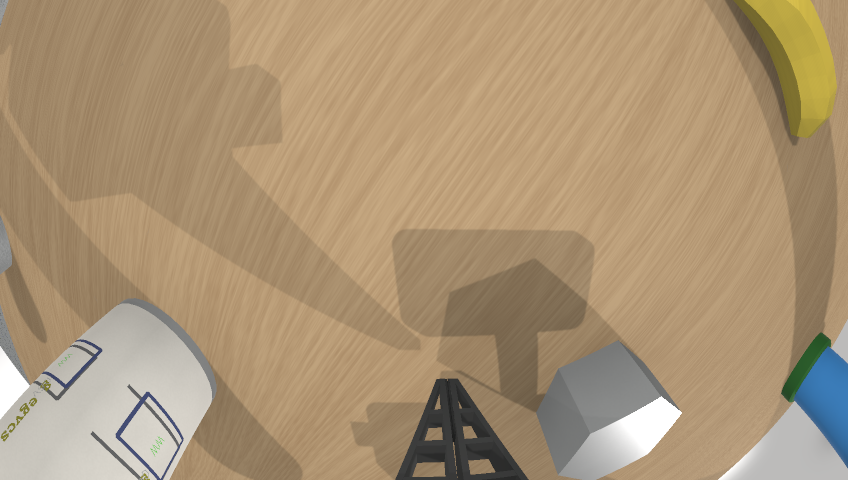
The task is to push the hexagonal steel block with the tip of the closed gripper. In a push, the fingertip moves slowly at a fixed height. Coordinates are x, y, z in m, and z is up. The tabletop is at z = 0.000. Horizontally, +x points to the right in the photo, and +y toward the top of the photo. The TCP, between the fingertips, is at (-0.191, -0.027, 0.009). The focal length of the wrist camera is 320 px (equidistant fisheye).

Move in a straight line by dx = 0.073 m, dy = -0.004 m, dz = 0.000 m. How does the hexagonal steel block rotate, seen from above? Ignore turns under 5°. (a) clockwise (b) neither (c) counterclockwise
a

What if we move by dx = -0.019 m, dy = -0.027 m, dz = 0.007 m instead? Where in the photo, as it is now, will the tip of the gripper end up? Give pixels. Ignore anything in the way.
(394, 441)

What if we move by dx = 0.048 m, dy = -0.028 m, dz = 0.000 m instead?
(556, 416)

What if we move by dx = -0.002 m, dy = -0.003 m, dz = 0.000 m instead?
(440, 389)
